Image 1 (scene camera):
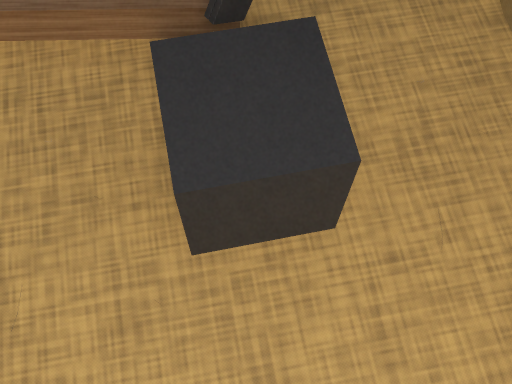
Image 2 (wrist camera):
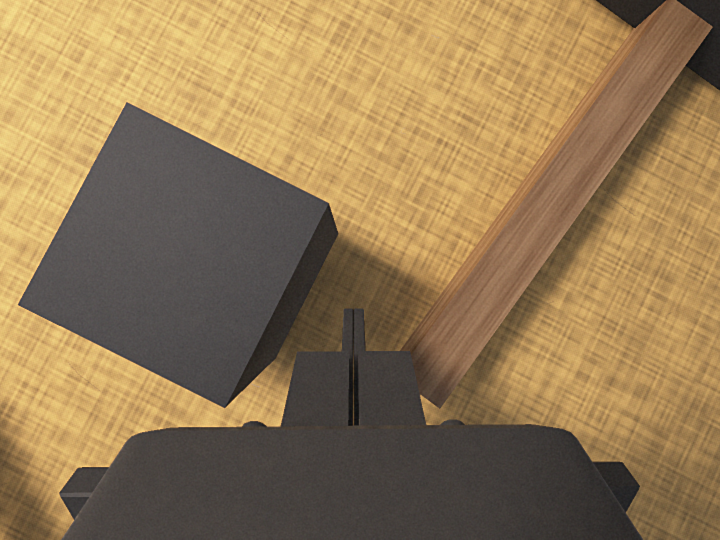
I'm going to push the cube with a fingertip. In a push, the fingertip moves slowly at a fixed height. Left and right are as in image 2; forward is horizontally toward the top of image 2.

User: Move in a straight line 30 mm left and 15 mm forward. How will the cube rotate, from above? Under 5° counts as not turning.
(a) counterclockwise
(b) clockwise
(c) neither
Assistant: c
